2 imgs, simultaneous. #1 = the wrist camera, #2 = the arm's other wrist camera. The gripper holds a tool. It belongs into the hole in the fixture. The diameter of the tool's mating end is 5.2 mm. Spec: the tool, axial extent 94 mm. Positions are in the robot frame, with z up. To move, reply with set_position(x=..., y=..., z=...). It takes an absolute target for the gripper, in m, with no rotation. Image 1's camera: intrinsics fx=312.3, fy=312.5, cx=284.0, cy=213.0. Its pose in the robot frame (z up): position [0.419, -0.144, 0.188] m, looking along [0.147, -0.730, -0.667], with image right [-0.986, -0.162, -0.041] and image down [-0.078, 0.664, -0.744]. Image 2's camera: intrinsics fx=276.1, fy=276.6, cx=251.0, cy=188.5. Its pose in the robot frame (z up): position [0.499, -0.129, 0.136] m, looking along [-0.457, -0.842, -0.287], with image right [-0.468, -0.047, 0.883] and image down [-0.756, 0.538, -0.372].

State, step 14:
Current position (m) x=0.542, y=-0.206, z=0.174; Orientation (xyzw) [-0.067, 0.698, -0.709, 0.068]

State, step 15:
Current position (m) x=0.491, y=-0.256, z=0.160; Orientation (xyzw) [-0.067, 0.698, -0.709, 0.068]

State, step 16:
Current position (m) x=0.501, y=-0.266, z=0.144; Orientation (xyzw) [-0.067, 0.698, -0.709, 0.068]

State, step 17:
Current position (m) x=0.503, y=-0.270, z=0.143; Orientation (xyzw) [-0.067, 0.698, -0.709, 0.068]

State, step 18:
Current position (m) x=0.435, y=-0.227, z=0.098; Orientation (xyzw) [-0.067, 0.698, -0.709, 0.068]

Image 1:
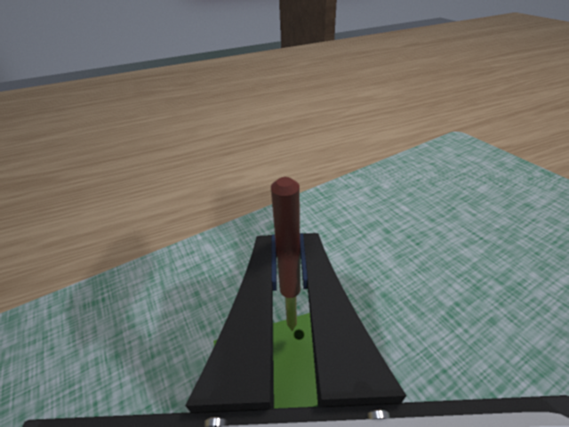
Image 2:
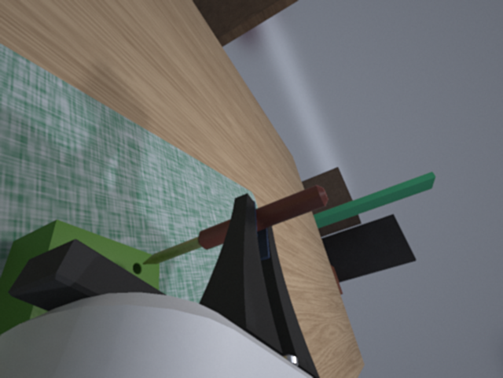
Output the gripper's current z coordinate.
0.098 m

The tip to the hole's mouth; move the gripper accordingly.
set_position(x=0.432, y=-0.229, z=0.090)

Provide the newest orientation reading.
[-0.067, 0.698, -0.709, 0.068]

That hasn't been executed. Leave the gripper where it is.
set_position(x=0.435, y=-0.227, z=0.098)

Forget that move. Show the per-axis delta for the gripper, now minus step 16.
x=-0.066, y=0.039, z=-0.046
